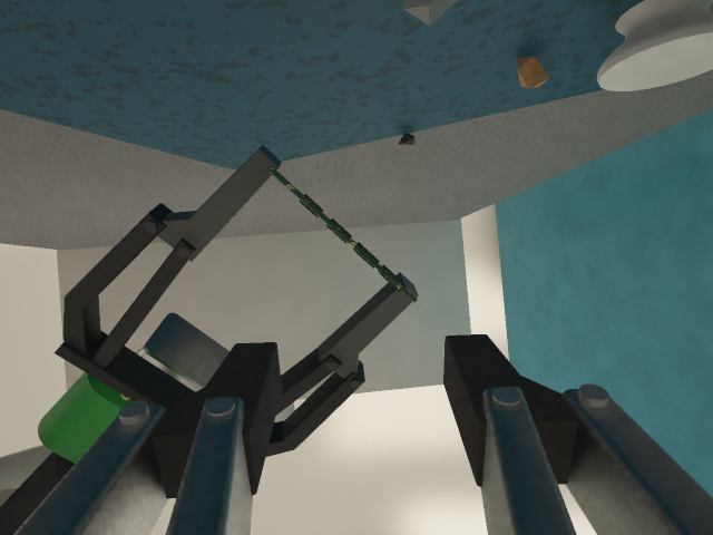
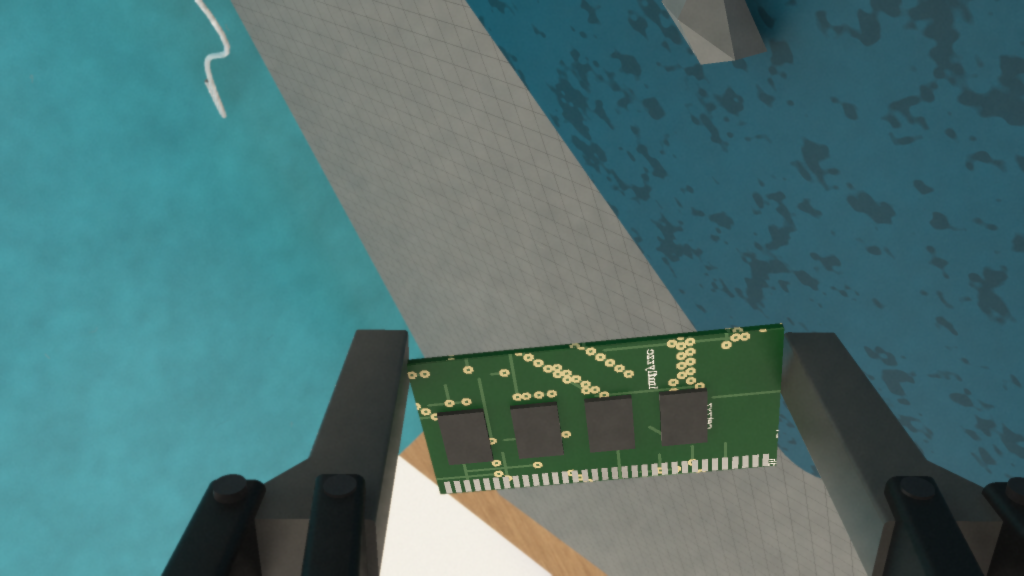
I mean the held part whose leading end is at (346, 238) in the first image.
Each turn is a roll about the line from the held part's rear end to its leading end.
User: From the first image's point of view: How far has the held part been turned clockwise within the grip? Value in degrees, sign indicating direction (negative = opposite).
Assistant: 0
